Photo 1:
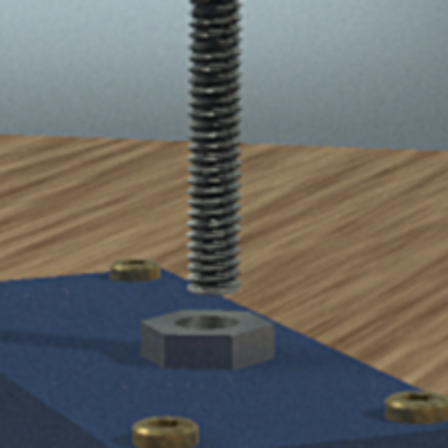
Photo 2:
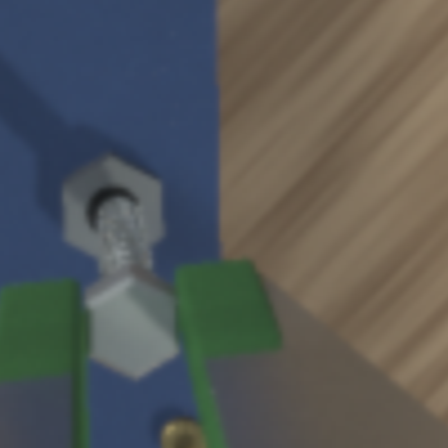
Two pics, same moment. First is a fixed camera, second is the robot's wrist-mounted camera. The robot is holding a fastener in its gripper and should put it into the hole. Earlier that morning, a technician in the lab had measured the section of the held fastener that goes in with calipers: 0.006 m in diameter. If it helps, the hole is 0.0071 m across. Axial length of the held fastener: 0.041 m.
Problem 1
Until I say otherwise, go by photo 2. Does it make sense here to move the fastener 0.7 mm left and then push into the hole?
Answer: Yes. It's already straight, so go ahead.
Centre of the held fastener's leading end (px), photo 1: [213, 290]
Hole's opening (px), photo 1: [207, 322]
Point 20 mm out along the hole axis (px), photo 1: [208, 139]
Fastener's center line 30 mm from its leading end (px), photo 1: [215, 11]
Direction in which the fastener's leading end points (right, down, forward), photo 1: [0.04, 0.95, 0.31]
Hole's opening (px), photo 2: [113, 212]
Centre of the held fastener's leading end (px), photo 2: [119, 219]
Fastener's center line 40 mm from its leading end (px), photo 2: [132, 327]
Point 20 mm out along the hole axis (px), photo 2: [117, 257]
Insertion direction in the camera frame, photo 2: [-0.04, -0.18, 0.98]
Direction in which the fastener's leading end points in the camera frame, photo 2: [-0.04, -0.18, 0.98]
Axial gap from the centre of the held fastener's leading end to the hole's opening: 3.5 mm
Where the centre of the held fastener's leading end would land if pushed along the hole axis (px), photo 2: [119, 212]
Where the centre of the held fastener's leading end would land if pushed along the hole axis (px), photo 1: [213, 322]
